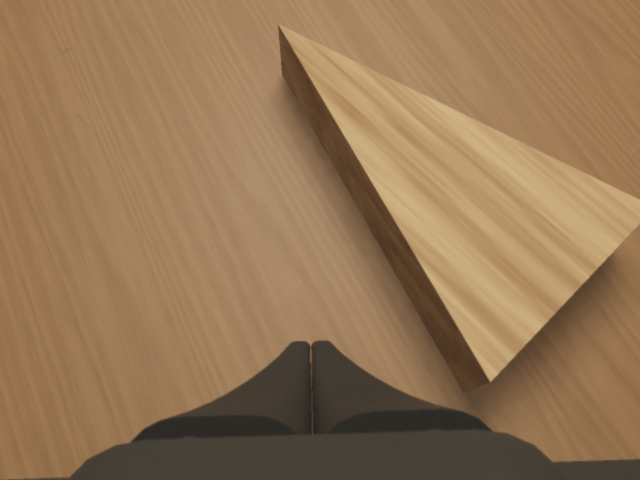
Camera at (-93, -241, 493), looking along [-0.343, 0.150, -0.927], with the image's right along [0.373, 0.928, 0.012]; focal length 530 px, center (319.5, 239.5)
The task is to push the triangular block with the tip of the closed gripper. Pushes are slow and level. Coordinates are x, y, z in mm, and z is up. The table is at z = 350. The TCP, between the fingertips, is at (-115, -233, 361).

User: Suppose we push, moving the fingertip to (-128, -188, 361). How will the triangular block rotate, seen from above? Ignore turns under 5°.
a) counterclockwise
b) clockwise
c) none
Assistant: a

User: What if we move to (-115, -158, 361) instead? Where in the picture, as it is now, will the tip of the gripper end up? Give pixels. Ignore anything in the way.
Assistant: (567, 247)

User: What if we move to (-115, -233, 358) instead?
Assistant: (310, 352)

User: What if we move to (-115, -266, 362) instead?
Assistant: (179, 401)

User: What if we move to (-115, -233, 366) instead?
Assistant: (311, 346)
